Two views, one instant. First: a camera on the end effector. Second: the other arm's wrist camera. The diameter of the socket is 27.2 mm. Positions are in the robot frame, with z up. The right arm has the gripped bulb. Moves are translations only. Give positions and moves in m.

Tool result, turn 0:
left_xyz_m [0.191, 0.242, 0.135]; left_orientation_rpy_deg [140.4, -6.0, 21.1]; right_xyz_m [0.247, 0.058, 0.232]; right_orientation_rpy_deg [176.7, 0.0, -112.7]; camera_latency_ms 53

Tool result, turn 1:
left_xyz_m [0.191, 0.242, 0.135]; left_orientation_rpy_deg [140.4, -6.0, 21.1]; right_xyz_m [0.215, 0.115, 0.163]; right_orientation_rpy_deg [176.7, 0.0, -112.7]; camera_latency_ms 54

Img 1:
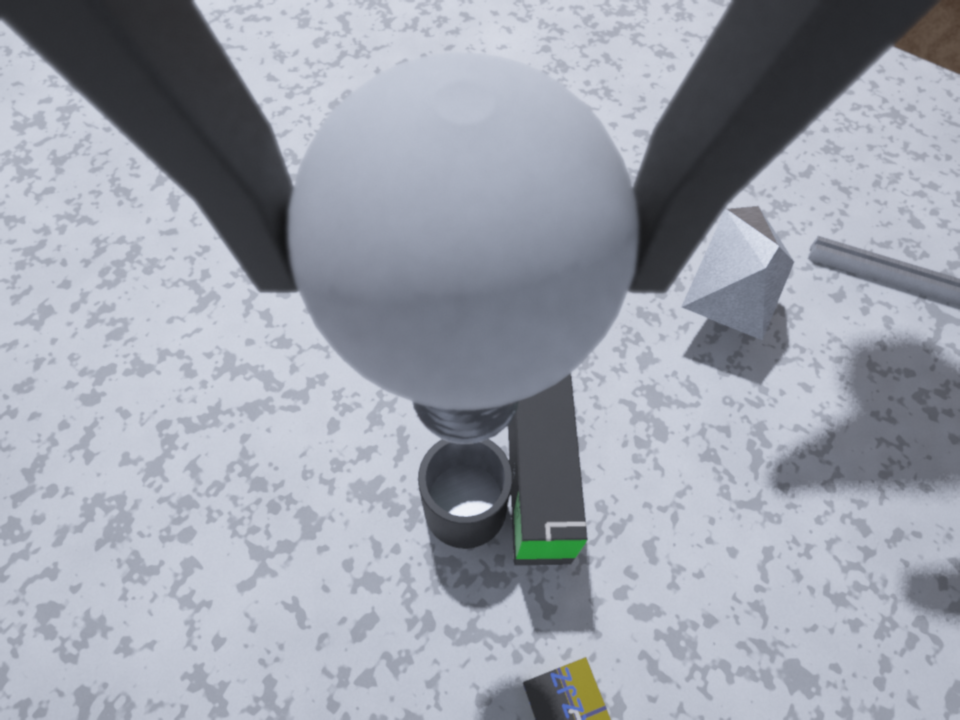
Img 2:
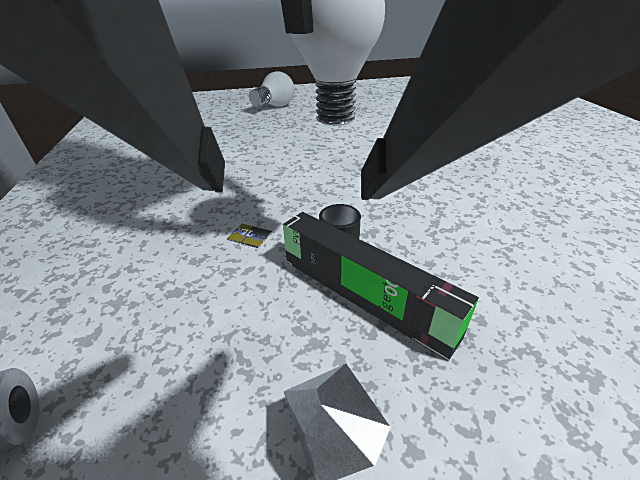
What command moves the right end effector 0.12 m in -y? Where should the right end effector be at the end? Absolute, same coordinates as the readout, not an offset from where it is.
[0.215, -0.005, 0.163]

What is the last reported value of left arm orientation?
[140.4, -6.0, 21.1]

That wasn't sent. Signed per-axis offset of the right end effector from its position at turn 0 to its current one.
[-0.032, 0.057, -0.069]
